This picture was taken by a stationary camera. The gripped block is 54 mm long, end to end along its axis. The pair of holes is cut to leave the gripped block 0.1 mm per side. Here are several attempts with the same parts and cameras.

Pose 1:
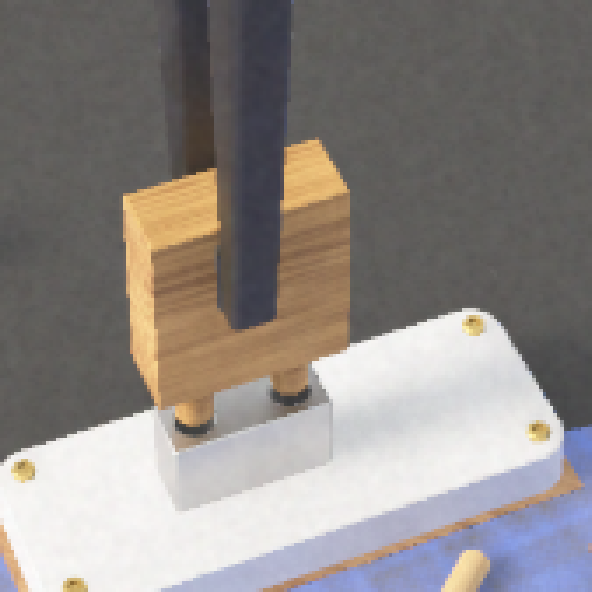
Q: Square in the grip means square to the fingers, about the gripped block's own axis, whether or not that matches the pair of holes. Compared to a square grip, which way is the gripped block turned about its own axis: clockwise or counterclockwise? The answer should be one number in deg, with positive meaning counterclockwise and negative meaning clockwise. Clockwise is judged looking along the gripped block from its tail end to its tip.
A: 0.0
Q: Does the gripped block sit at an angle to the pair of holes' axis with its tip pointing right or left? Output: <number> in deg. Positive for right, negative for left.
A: 0.0
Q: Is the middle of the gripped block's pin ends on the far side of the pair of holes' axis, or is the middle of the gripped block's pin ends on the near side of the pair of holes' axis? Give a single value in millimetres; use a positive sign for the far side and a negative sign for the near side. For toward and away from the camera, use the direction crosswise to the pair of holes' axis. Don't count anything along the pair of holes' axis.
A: 0
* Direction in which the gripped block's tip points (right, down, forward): [-0.01, 0.79, 0.62]
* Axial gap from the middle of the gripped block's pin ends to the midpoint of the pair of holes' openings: 2 mm

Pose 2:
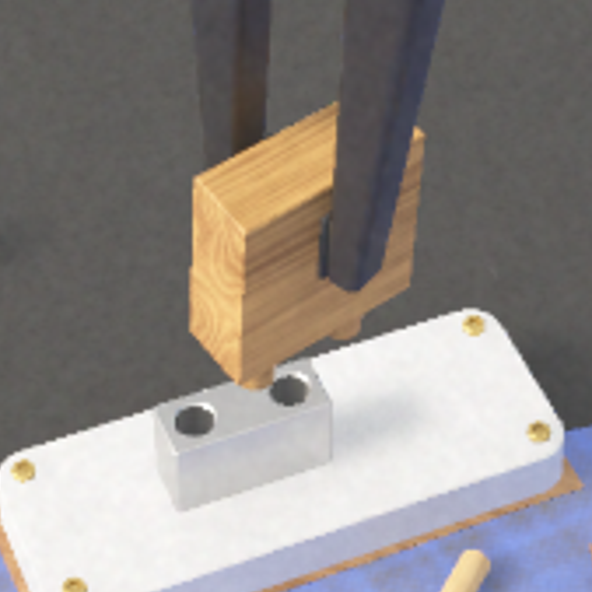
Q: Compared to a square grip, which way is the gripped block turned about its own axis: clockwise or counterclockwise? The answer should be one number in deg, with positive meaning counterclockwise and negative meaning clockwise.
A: -14.5
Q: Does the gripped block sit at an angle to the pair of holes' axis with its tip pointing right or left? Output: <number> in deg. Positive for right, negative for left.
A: -2.5
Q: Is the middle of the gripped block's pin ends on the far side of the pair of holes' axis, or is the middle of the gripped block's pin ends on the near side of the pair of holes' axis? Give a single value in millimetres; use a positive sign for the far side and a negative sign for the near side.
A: -12
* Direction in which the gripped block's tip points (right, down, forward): [-0.06, 0.72, 0.69]
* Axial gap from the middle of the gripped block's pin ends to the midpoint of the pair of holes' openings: 27 mm

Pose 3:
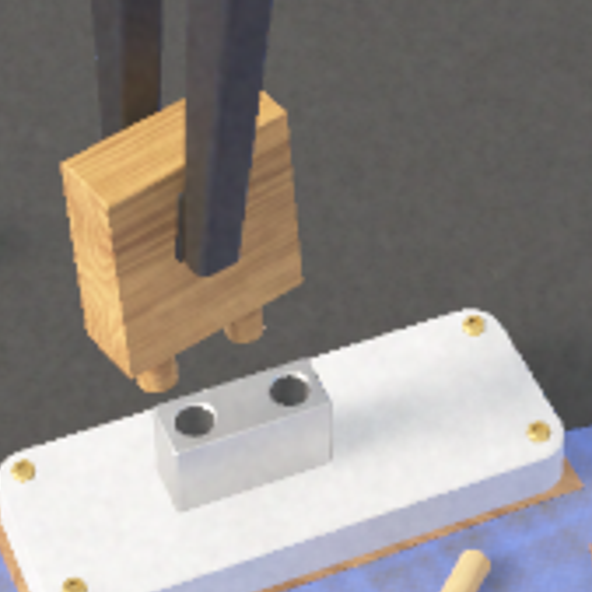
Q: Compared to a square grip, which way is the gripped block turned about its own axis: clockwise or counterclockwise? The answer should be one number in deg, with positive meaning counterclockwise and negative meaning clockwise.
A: +0.1
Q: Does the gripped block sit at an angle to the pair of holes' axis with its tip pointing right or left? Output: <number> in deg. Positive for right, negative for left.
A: +3.4
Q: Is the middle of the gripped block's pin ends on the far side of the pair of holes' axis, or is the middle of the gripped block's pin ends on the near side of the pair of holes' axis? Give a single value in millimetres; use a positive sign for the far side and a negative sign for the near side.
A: -3
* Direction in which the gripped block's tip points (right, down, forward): [0.05, 0.81, 0.59]
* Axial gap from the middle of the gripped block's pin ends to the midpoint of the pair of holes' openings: 17 mm

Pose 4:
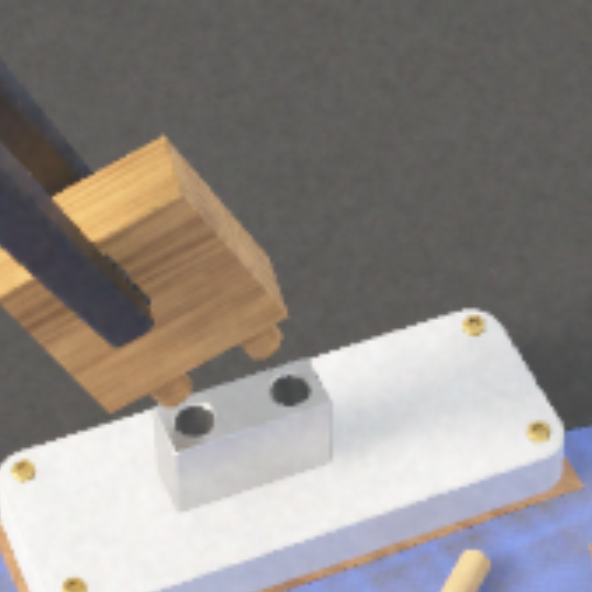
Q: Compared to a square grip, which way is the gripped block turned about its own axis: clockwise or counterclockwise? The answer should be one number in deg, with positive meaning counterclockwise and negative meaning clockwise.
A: 0.0
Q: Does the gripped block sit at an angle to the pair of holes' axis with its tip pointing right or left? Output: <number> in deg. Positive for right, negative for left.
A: +25.6
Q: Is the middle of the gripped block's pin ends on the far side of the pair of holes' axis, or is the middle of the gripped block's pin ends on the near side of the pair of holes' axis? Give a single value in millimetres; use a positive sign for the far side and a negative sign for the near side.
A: -1
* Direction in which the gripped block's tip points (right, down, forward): [0.41, 0.61, 0.68]
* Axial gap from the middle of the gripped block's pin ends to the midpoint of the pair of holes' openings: 12 mm

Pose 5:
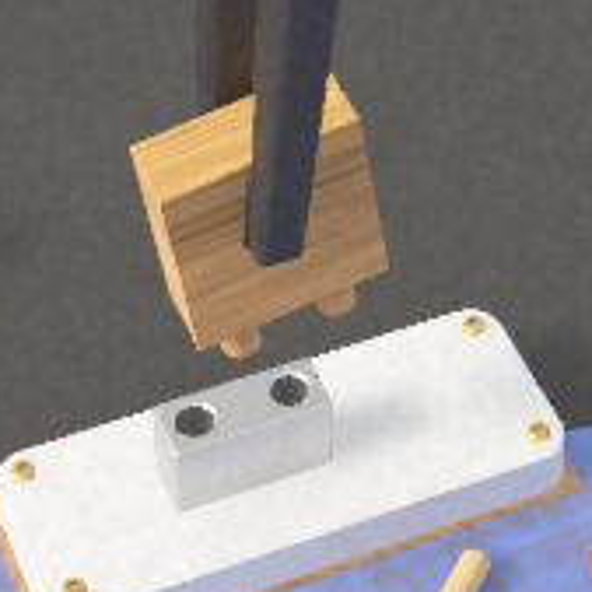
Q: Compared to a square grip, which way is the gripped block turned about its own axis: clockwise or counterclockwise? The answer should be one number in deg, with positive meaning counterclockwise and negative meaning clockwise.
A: -0.2
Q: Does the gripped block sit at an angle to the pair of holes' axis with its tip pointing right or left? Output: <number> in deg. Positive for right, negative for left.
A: +7.8
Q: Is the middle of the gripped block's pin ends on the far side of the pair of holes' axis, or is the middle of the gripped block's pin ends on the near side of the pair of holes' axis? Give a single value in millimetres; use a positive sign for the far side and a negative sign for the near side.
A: +2
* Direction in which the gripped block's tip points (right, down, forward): [0.12, 0.72, 0.68]
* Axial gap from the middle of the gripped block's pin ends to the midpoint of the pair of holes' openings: 20 mm

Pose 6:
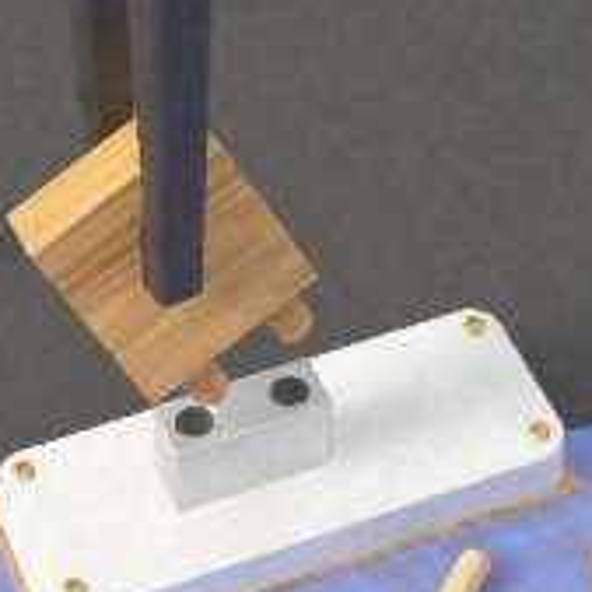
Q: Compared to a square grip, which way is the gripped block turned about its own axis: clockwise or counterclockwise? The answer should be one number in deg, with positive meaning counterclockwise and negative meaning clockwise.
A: +3.2
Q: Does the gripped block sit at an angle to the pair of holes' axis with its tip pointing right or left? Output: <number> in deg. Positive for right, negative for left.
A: +28.6
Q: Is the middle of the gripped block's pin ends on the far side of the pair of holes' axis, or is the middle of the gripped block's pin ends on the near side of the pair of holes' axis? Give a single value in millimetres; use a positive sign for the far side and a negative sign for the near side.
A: -3
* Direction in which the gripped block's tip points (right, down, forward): [0.47, 0.71, 0.52]
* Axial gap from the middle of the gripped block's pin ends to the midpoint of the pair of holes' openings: 15 mm

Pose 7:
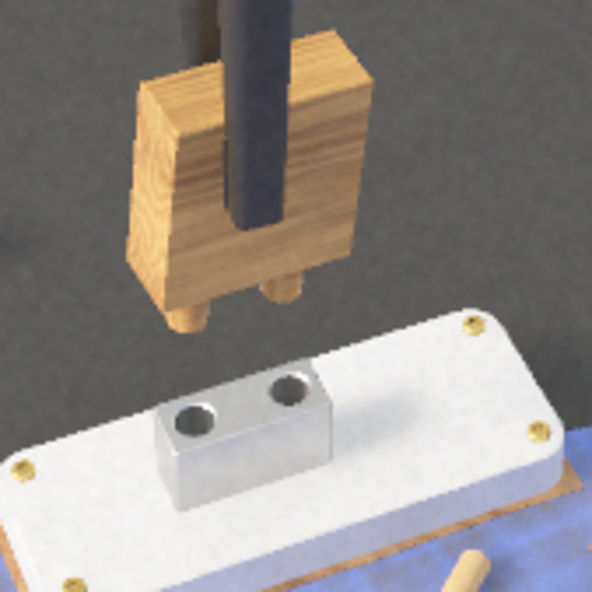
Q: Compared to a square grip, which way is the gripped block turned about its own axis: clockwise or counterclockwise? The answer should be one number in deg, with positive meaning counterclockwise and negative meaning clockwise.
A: +10.6
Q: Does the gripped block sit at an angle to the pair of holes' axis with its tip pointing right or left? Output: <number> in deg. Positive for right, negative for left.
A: -5.4
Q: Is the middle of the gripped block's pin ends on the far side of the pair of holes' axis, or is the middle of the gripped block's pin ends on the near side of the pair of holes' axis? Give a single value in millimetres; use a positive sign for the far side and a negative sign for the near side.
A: -3
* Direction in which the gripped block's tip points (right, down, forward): [-0.11, 0.80, 0.59]
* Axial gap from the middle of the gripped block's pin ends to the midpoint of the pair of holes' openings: 30 mm

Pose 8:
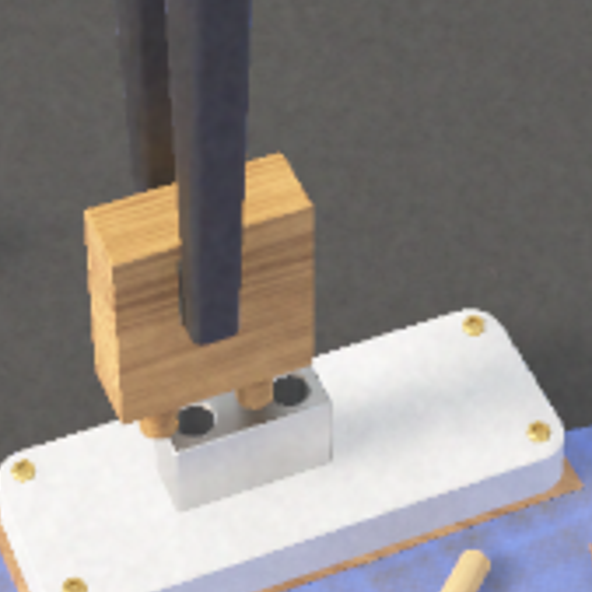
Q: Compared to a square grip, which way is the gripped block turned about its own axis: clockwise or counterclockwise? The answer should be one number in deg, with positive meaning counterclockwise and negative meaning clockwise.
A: 0.0
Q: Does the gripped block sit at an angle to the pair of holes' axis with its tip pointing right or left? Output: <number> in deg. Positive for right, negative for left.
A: 0.0
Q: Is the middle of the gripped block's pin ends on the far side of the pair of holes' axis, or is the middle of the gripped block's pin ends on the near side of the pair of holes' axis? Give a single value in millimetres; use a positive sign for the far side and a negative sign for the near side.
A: -3
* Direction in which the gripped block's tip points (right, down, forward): [-0.01, 0.79, 0.62]
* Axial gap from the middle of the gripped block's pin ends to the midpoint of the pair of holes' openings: 1 mm
